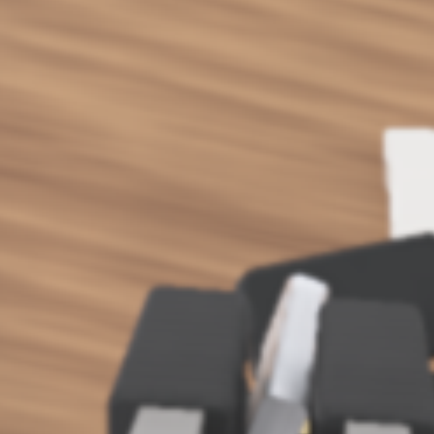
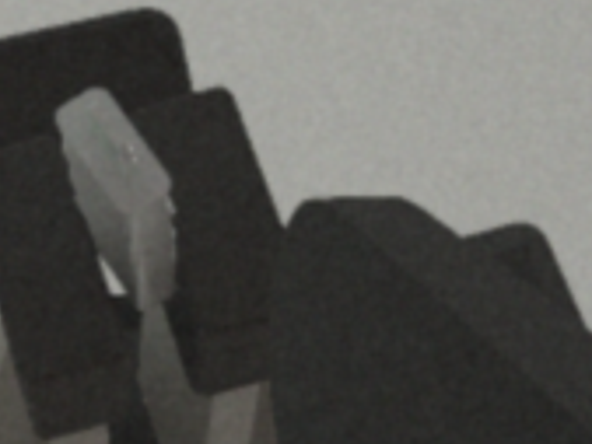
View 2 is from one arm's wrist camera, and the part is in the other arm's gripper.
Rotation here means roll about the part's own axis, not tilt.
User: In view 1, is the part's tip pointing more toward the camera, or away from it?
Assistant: away
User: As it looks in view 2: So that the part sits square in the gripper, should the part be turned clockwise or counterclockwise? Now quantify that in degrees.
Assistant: clockwise, 16°
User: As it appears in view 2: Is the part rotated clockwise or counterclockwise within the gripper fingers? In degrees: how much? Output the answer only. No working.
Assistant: counterclockwise, 16°
